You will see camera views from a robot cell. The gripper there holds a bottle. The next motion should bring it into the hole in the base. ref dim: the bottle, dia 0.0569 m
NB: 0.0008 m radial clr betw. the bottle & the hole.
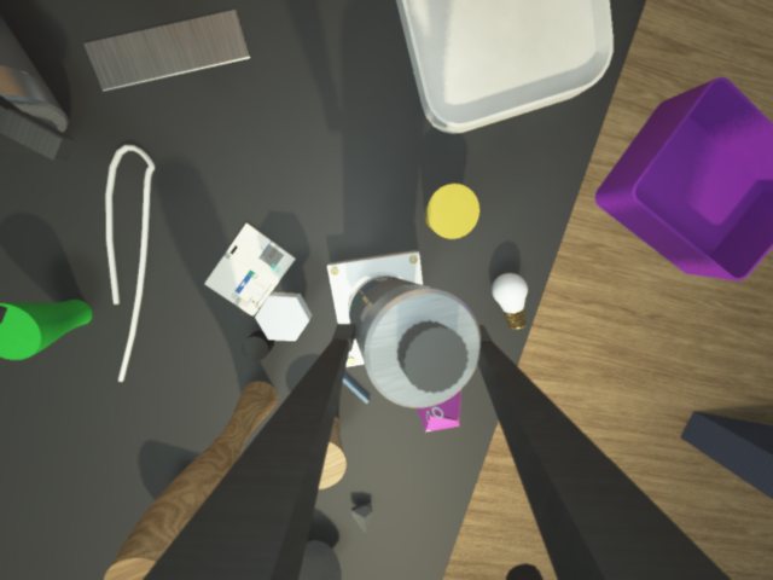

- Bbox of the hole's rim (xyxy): [348, 271, 415, 337]
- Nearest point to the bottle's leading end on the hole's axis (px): (383, 311)

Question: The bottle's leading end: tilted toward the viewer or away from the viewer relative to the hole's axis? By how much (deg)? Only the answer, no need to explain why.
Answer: Away, 4 degrees

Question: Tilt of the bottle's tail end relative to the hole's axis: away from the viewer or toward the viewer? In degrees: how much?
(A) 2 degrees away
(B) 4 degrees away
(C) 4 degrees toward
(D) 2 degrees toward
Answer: C
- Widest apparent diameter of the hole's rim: 68 px
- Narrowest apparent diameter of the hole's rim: 65 px
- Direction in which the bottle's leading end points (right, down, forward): [-0.21, -0.12, 0.97]
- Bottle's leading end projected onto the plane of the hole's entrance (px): (382, 304)

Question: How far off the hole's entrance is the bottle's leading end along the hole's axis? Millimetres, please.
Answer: Unclear at this size: about 12 to 37 mm. A closer look would help.
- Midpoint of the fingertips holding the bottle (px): (410, 329)
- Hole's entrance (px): (382, 305)
